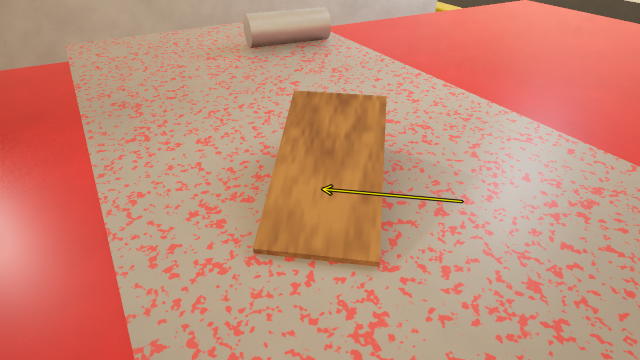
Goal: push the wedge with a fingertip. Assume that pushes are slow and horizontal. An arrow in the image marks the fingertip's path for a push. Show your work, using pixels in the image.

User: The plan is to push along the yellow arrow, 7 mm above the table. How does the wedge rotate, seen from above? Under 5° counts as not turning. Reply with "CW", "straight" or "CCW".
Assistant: Center of mass: (332, 157)
Path: (462, 201) to (323, 189)
Looking along the push, its line passes 23 mm left of the center of mass.
Pushing on the left turns it clockwise.
Answer: CW
